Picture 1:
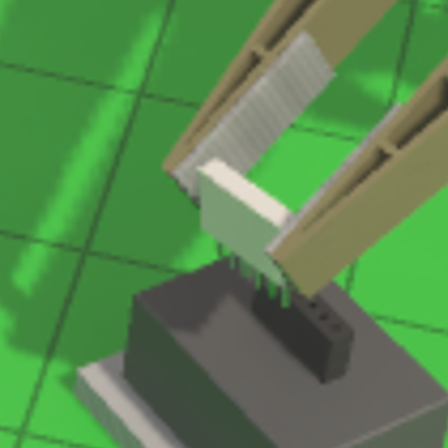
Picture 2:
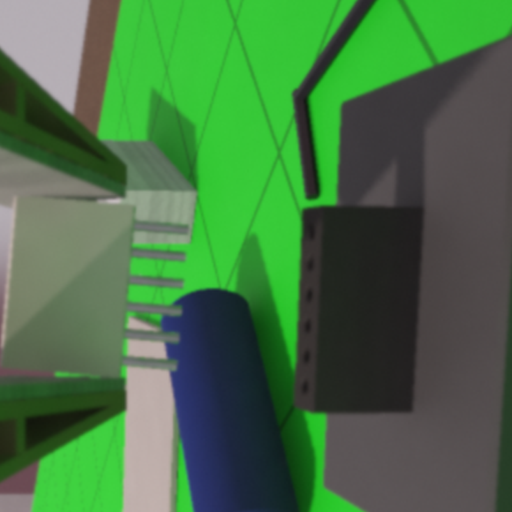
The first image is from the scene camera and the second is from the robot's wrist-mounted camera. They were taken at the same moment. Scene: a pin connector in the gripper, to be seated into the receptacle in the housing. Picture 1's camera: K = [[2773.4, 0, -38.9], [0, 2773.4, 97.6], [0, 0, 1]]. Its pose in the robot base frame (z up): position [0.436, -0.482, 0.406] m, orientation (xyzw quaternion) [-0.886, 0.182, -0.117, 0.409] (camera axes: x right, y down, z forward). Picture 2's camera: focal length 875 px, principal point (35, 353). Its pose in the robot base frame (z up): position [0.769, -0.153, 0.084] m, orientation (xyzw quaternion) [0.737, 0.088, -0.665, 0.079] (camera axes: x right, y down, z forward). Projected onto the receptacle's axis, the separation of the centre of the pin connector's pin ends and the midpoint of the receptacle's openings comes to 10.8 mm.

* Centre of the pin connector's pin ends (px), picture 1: (252, 280)
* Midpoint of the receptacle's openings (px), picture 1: (306, 298)
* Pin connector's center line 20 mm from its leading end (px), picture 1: (248, 201)
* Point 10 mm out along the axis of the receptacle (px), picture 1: (313, 260)
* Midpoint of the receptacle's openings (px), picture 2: (307, 309)
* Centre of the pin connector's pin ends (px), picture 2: (182, 297)
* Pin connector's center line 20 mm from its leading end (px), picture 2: (27, 284)
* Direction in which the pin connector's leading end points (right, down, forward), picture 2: [1.00, 0.09, -0.04]
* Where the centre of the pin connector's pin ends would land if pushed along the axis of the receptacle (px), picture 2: (263, 298)
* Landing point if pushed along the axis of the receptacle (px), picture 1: (245, 321)

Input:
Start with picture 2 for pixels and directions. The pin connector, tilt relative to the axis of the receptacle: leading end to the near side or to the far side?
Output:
Near side

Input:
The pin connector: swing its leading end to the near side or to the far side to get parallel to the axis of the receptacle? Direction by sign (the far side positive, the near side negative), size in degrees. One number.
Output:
+8.3

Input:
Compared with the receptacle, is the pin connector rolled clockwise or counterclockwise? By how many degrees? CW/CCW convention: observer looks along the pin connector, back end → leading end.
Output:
Counterclockwise, 6.1°

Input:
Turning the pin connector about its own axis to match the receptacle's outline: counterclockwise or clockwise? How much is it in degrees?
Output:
Clockwise, 6.1°

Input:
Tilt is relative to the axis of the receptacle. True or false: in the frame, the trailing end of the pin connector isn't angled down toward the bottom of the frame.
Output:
True

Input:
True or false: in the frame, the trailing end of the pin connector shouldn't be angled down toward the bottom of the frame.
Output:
False

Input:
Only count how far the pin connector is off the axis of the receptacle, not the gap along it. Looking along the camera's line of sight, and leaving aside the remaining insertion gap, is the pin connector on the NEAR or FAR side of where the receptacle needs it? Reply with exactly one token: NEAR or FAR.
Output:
FAR

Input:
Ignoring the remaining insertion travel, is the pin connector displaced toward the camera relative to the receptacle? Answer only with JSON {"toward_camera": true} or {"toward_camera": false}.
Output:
{"toward_camera": false}
